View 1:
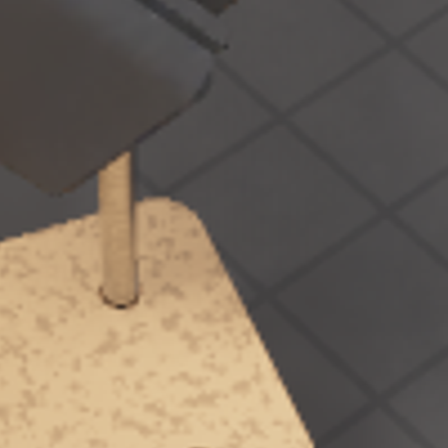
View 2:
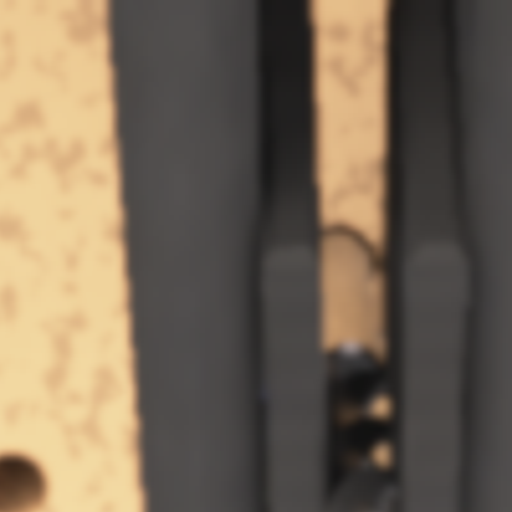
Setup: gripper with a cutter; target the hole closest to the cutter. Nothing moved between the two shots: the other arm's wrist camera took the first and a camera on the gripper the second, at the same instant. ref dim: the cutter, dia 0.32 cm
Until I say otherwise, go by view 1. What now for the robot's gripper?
It's lined up and straight, so guide it straight in.
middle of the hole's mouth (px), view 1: (121, 291)
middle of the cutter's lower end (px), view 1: (120, 292)
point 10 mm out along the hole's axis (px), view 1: (119, 223)
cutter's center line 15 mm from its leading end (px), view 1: (118, 187)
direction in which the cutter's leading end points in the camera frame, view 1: [0.00, 0.52, 0.85]
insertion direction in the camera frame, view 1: [0.00, 0.52, 0.85]
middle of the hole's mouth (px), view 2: (341, 264)
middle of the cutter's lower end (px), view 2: (336, 265)
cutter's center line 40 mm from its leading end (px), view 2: (358, 464)
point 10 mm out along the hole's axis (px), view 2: (346, 306)
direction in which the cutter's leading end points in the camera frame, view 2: [-0.01, -0.43, 0.90]
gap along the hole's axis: 0 mm
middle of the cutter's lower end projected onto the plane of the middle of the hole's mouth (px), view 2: (336, 264)
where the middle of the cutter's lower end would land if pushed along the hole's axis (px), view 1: (120, 293)
